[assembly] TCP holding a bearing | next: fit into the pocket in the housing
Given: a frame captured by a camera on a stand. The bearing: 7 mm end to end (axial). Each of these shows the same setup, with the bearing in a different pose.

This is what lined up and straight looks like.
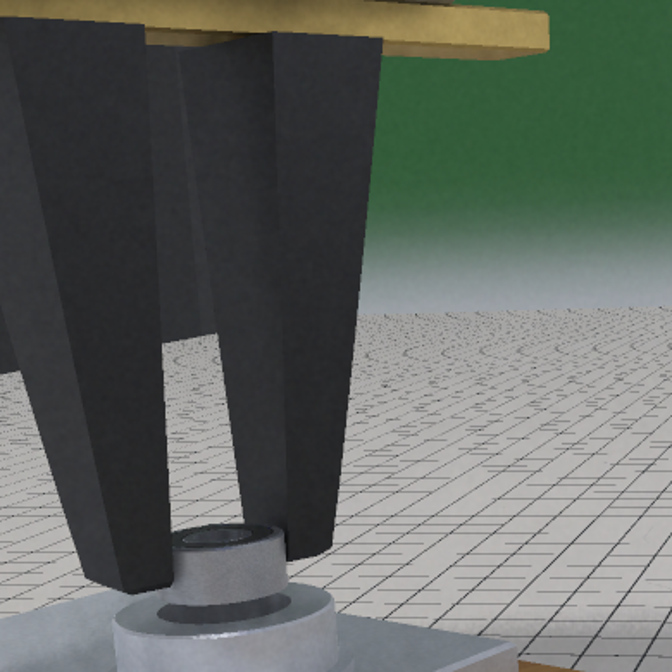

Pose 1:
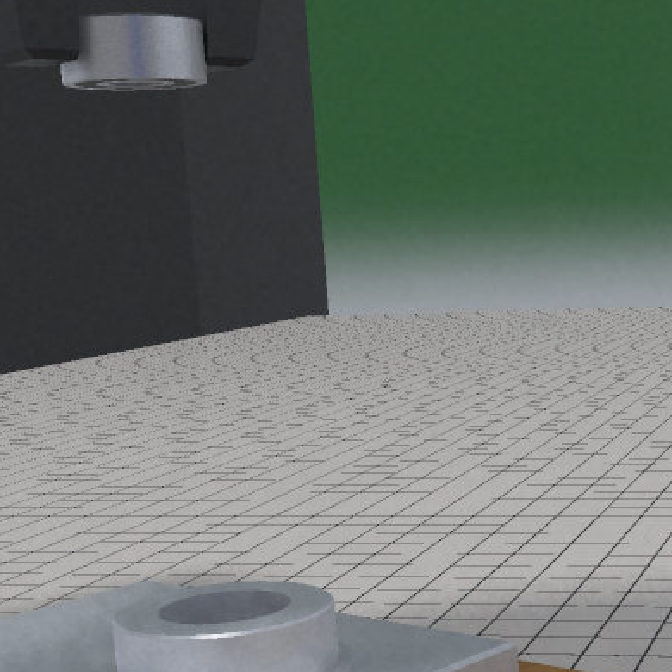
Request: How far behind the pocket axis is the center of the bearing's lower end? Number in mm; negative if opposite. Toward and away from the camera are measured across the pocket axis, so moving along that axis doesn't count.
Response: -2.0
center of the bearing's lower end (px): (135, 83)
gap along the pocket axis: 68.8 mm

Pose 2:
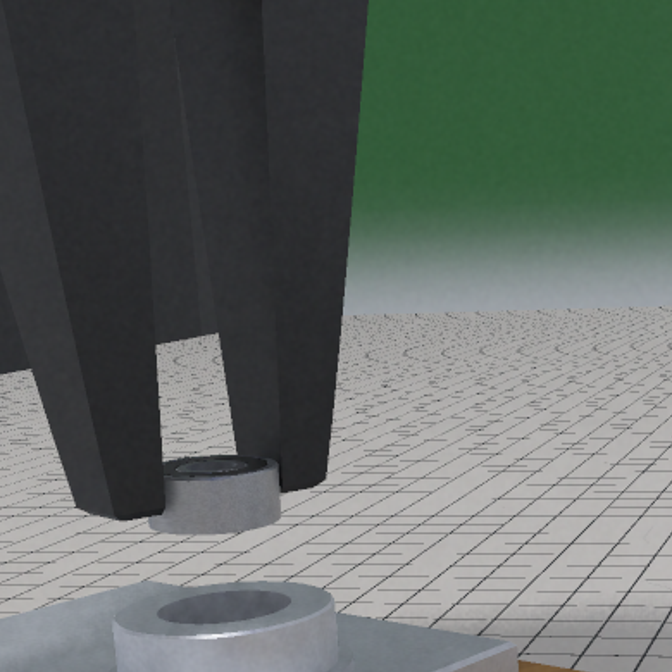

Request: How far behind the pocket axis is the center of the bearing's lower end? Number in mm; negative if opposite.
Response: -0.2
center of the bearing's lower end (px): (215, 520)
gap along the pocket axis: 12.1 mm

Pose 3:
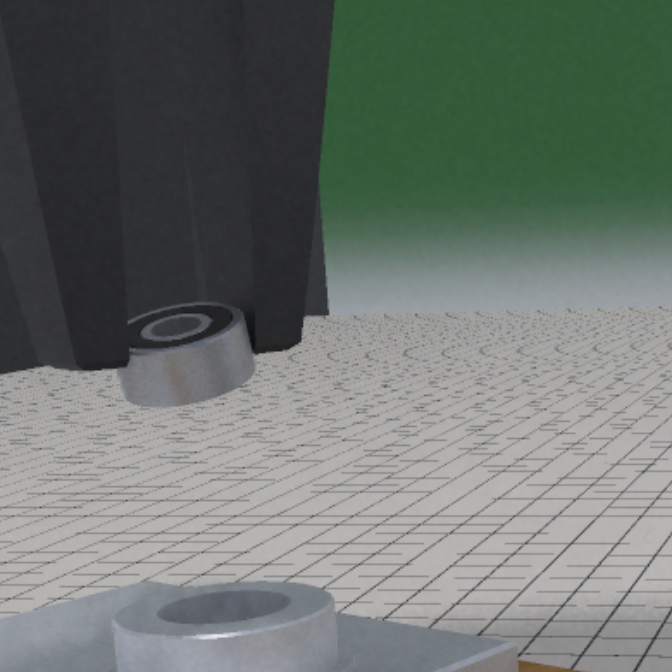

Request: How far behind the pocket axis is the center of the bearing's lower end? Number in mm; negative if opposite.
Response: -0.8
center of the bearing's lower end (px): (189, 379)
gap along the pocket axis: 31.3 mm

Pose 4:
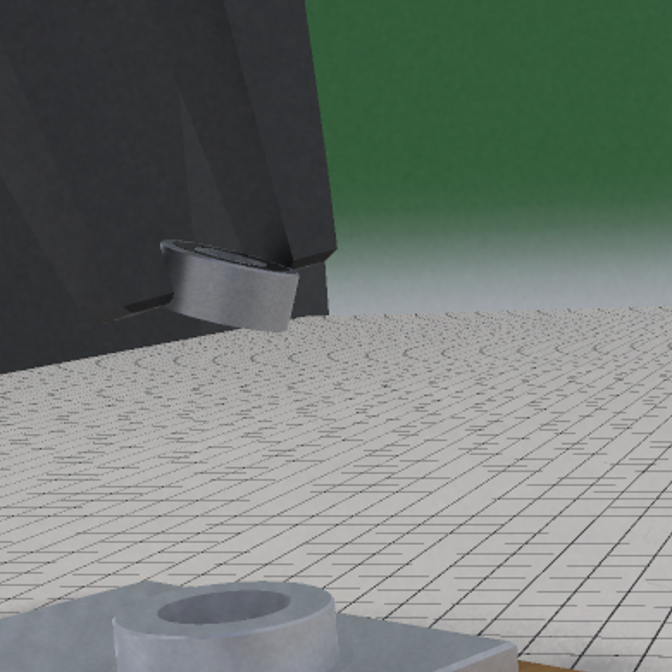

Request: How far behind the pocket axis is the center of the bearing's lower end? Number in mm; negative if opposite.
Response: -7.0
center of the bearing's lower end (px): (219, 314)
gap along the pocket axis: 39.9 mm

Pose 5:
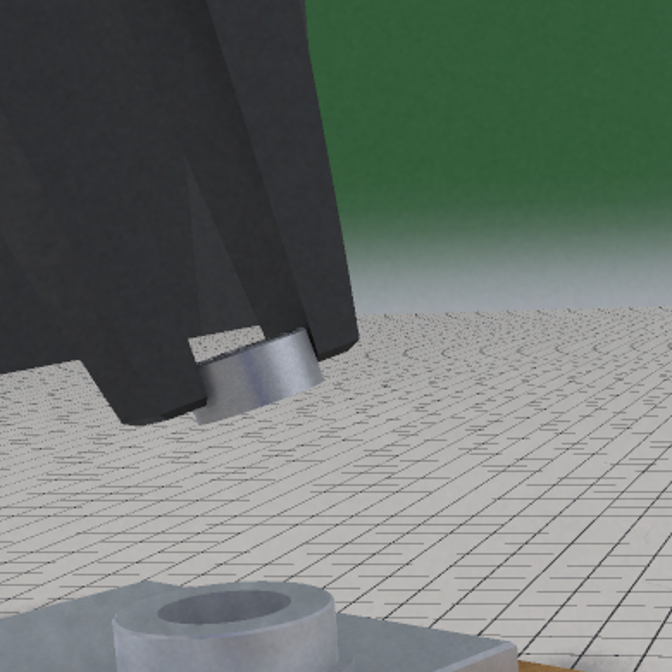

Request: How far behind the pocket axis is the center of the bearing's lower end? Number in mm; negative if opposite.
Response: -3.6
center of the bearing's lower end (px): (261, 402)
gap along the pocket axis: 27.9 mm

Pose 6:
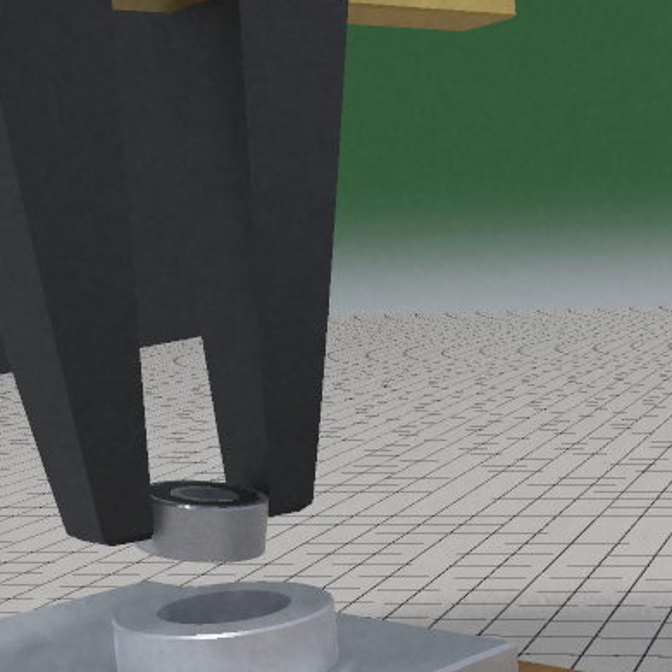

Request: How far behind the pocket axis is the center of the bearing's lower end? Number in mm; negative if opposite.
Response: 3.9
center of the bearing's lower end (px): (200, 546)
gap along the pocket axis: 7.9 mm
